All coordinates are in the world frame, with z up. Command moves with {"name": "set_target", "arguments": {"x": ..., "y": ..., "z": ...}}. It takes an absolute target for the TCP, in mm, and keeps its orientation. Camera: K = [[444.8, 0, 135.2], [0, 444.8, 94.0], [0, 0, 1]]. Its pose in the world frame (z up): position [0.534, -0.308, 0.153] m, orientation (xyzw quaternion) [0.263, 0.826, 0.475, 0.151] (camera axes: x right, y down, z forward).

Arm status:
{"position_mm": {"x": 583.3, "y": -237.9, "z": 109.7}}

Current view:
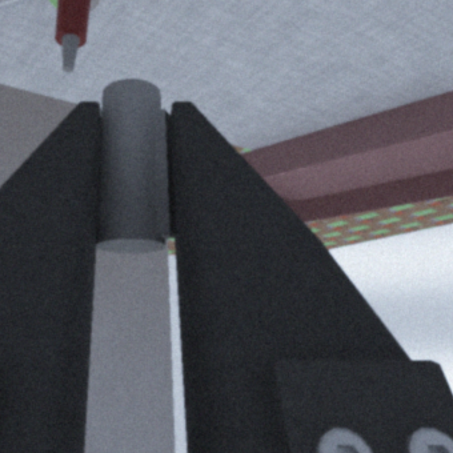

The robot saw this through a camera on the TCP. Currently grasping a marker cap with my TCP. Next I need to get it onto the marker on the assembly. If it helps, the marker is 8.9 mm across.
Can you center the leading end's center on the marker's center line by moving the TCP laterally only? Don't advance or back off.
{"name": "set_target", "arguments": {"x": 598.2, "y": -243.6, "z": 109.7}}
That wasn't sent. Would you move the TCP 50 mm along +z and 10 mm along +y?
{"name": "set_target", "arguments": {"x": 583.3, "y": -227.9, "z": 159.7}}
